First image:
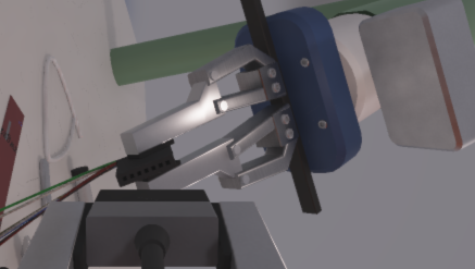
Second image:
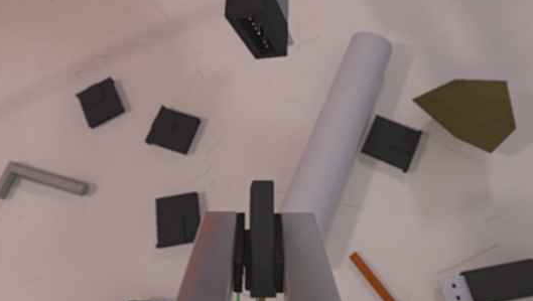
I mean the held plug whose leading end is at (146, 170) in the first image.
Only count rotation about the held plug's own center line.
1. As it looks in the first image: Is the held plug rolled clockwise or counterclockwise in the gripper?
Counterclockwise

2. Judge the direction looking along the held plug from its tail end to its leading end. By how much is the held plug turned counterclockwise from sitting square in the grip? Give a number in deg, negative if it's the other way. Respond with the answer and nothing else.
-2.8

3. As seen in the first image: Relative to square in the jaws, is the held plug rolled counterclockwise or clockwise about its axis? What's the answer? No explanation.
Counterclockwise

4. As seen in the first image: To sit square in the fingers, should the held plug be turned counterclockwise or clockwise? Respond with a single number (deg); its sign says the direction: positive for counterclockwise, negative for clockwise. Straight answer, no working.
-2.8
